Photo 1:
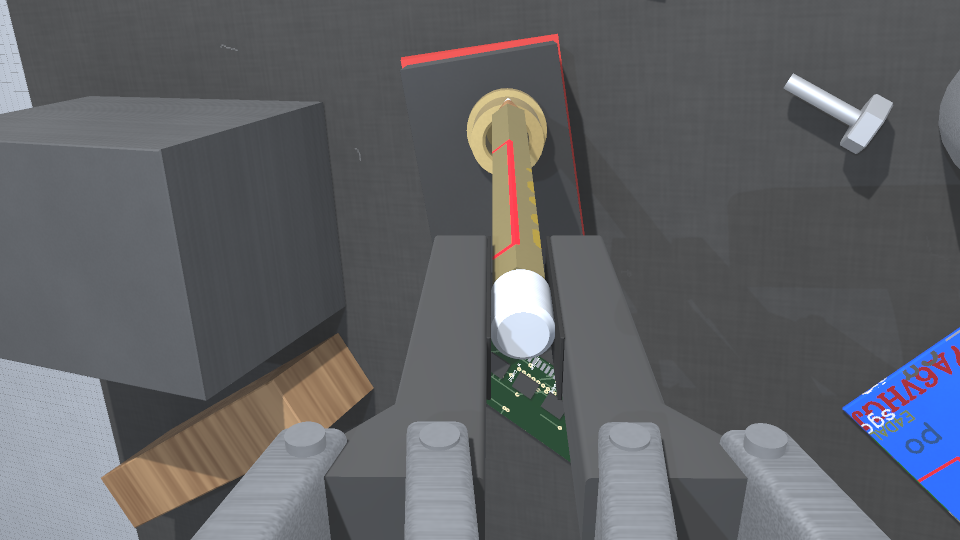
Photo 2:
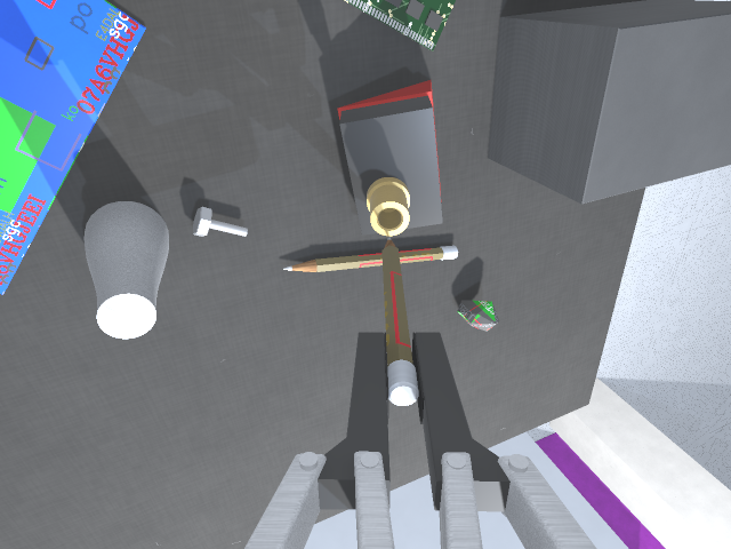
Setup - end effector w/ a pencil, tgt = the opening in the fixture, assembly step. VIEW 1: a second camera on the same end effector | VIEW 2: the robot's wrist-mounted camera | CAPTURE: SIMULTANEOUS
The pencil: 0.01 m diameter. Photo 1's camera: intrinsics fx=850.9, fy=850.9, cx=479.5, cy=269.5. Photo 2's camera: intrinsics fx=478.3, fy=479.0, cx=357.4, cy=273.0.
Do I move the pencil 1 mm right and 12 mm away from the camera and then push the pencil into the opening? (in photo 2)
No. That move goes the wrong way. Tilt the pencil's back end 9 degrees away from the camera, pivoting on its leading end. Move the pencil 1 mm right and 12 mm toward the camera. Then push it straight in.
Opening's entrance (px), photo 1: (507, 141)
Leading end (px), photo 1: (508, 99)
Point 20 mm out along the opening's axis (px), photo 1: (507, 152)
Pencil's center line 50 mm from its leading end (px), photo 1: (511, 156)
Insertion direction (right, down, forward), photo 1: [0.02, -0.30, 0.95]
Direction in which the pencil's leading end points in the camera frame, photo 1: [0.01, -0.45, 0.89]
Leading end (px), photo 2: (389, 238)
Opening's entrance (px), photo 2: (389, 219)
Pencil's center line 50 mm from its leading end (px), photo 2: (392, 278)
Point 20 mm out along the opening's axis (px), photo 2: (391, 238)
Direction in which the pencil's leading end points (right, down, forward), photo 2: [0.02, -0.44, 0.90]
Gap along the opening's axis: 0 mm
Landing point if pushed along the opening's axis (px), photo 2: (389, 237)
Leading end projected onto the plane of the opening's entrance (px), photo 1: (508, 99)
